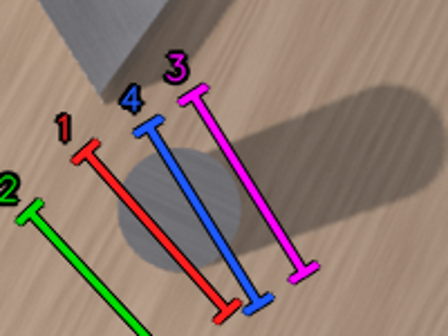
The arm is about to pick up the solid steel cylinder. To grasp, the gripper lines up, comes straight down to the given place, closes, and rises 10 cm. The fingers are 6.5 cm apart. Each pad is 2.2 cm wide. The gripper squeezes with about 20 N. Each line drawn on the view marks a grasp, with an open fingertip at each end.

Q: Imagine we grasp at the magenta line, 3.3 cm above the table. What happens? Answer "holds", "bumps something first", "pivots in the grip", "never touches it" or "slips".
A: slips
